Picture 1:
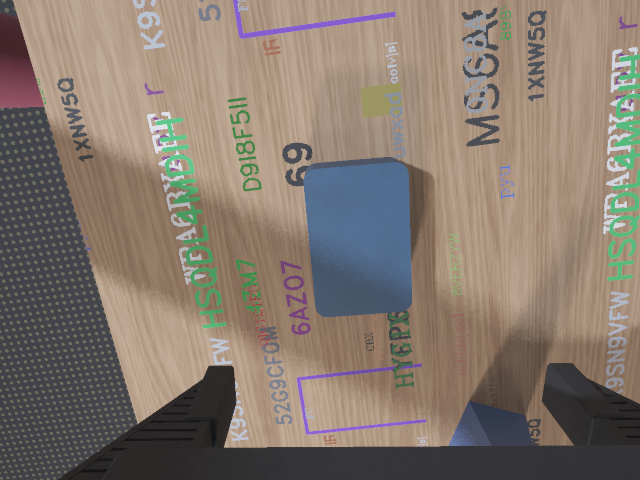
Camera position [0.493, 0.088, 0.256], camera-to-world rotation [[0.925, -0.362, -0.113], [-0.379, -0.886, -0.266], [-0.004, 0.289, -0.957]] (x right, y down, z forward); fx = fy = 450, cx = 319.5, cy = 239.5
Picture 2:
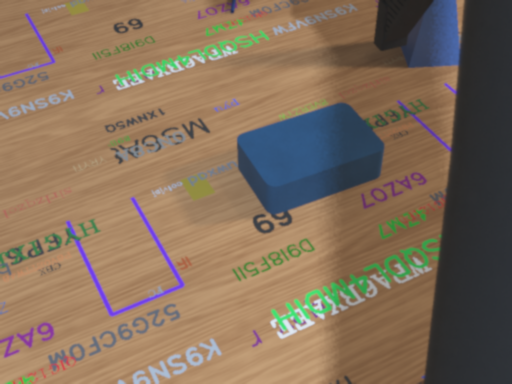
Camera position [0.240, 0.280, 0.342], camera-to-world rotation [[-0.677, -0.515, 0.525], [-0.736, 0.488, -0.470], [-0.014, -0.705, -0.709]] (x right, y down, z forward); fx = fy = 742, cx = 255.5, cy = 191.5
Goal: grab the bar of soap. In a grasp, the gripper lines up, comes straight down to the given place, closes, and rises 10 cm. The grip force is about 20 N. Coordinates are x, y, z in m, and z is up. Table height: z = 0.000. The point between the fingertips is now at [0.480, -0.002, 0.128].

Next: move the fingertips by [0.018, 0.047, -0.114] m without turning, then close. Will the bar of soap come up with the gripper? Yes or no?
Yes

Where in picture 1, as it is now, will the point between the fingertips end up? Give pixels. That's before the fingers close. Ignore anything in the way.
[360, 177]

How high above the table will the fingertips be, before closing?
0.014 m

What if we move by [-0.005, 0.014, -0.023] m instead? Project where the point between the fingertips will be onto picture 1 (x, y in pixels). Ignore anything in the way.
[355, 322]

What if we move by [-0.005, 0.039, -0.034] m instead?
[330, 252]

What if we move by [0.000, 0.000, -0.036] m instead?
[376, 330]

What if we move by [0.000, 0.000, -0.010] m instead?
[385, 366]

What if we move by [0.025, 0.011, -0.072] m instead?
[409, 255]

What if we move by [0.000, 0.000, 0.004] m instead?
[390, 391]

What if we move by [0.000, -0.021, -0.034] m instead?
[394, 375]

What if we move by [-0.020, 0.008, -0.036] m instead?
[323, 331]
